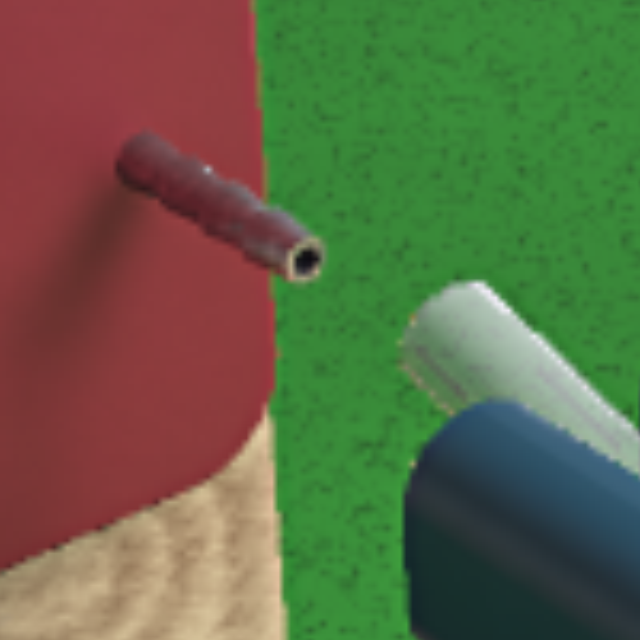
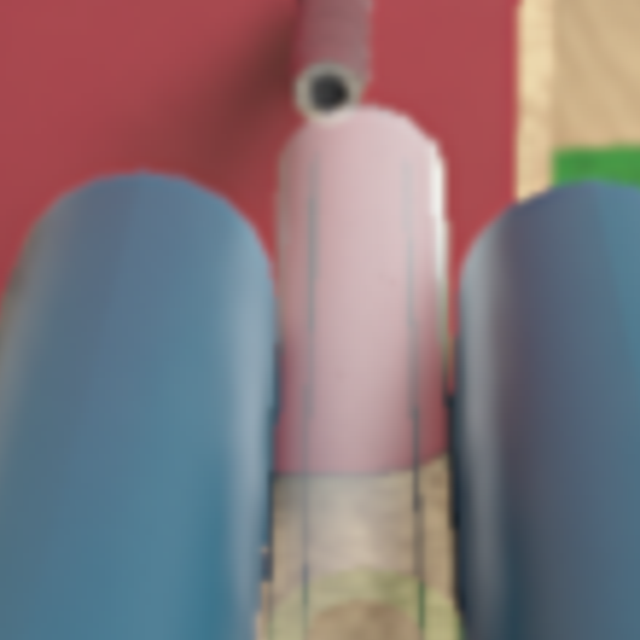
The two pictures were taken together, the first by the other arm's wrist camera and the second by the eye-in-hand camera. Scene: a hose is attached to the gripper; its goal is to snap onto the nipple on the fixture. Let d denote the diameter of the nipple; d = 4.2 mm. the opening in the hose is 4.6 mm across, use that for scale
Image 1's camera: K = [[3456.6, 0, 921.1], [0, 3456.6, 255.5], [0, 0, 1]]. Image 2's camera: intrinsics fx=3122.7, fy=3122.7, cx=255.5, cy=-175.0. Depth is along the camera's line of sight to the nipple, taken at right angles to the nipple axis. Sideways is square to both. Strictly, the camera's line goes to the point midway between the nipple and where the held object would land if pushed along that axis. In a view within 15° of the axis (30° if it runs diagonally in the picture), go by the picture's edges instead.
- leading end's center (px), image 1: [442, 325]
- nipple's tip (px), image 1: [306, 260]
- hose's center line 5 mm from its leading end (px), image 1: [490, 372]
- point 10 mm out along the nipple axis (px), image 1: [397, 316]
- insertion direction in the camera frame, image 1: [-0.71, -0.36, 0.61]
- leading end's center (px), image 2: [359, 172]
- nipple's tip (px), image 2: [328, 93]
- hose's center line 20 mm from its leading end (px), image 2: [362, 445]
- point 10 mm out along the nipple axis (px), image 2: [324, 150]
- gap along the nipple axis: 12.6 mm
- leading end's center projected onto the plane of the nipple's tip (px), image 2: [361, 98]
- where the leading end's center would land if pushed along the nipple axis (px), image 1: [327, 255]
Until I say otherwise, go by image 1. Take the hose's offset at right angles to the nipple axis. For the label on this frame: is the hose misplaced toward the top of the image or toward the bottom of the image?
Top
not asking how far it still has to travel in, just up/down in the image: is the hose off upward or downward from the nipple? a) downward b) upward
b
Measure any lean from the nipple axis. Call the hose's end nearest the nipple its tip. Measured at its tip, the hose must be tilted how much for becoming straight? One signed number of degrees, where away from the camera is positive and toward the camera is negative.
+12°
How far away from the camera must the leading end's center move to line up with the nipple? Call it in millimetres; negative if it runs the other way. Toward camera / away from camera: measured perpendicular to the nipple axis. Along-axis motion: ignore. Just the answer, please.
-1.4
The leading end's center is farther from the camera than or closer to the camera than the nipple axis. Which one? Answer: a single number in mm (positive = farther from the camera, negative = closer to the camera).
1.4
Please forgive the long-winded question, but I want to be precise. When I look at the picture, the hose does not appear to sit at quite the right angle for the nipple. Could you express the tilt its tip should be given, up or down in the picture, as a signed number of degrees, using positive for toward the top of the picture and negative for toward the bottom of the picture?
-11°
